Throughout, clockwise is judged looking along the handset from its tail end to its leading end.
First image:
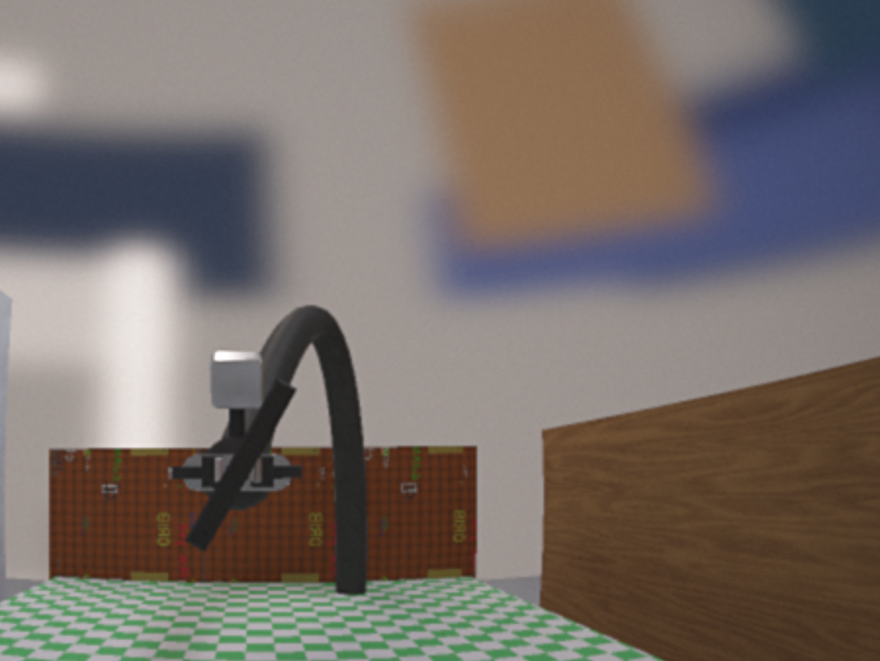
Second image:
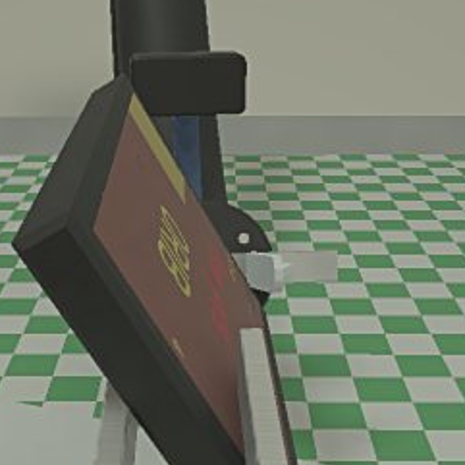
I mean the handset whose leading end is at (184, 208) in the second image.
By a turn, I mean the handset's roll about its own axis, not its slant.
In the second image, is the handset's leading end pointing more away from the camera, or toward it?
away
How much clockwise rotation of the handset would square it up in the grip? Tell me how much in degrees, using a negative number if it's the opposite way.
29.8
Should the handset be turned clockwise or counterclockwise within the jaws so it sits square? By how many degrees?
clockwise, 29.8°
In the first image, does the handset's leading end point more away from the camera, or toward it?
toward
